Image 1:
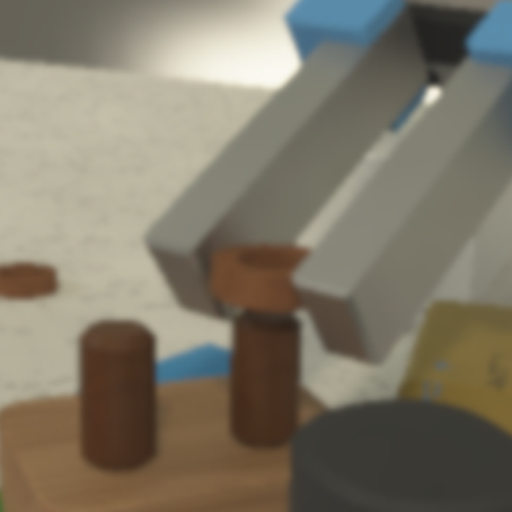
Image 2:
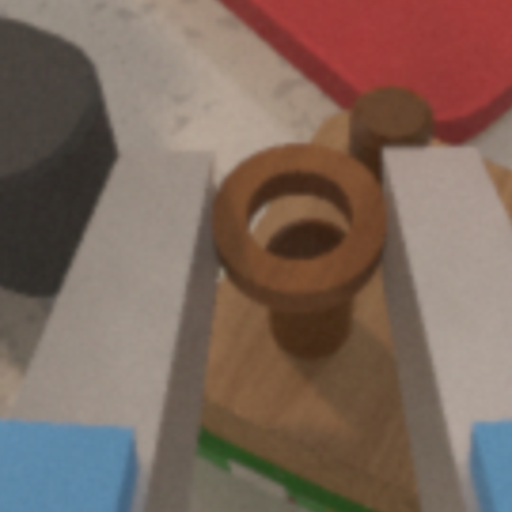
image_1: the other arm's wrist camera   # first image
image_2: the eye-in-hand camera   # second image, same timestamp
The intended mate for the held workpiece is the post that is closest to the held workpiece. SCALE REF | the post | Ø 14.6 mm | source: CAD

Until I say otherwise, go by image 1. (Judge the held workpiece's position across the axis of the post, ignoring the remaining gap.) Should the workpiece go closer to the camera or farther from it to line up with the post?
Farther
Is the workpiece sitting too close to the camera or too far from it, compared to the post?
Too close
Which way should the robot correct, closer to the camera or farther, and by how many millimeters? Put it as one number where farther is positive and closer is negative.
+1.0 mm
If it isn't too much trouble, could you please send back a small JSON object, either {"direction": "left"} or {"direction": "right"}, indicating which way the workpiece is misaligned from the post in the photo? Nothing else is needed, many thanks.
{"direction": "right"}
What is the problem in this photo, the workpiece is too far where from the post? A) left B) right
B
